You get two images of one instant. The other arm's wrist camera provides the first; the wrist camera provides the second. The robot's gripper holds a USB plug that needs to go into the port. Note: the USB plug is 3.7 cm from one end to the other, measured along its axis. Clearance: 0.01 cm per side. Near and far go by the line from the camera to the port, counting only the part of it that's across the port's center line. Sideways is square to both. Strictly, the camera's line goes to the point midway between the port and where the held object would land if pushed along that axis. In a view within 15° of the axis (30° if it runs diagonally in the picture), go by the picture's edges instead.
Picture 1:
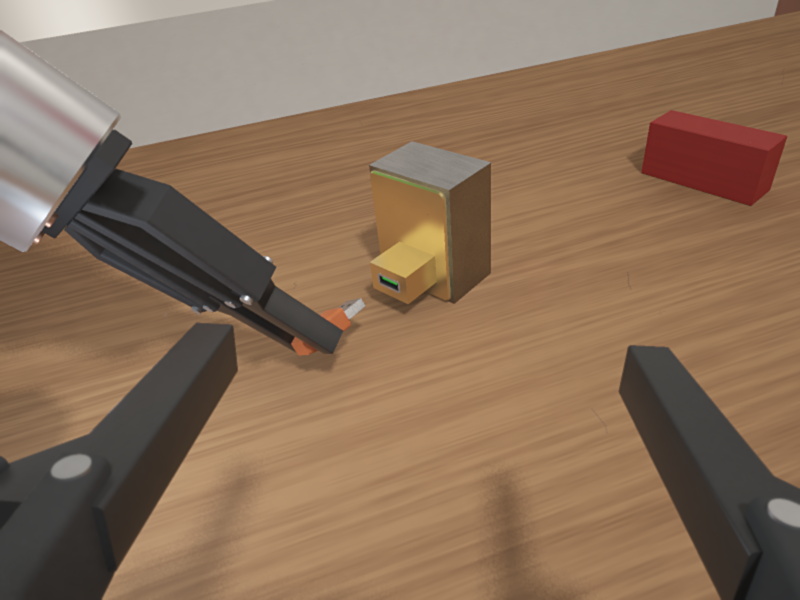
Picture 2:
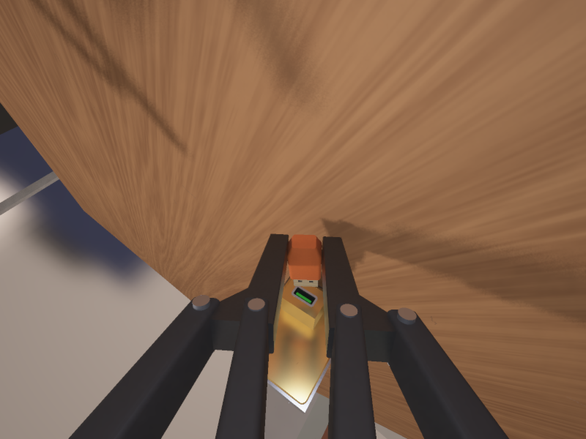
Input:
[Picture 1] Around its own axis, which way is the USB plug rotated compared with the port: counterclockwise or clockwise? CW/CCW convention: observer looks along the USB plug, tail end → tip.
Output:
Counterclockwise
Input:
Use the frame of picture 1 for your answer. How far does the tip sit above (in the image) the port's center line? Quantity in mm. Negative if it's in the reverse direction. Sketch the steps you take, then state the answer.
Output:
Tip at (356, 303), port at (388, 283)
Gap along the axis ≈ 21.5 mm
Pushed straight in, it lands at (387, 280)
Its miss has a component of 2.9 px up in the image
Scale that way ≈ 2.06 px/mm
Offset = 2.9 / 2.06 = 1.4 mm
Final answer: +1.4
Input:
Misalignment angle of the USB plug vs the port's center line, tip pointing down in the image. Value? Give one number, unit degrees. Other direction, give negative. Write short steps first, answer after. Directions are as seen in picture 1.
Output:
Tip at (356, 303)
30 mm back along its center line: (310, 340)
If it were straight, that would be at (308, 338)
The difference has a component of 3.1 px down in the image
At about 2.29 px/mm, that's 3.1 / 2.29 = 1.4 mm
Its tail end leans asin(1.4 / 30) = 3° that way, so its tip points up in the image
Final answer: -3
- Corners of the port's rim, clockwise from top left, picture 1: (379, 275), (397, 283), (398, 291), (380, 282)
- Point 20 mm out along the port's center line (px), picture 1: (360, 304)
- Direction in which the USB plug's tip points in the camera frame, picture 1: [0.61, -0.53, 0.59]
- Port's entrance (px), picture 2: (304, 295)
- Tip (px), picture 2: (306, 282)
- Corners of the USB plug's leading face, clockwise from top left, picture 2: (294, 277), (318, 278), (318, 287), (293, 286)
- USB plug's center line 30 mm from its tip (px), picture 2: (304, 250)
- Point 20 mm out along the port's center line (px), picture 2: (305, 281)
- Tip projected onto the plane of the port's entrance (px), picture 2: (305, 298)
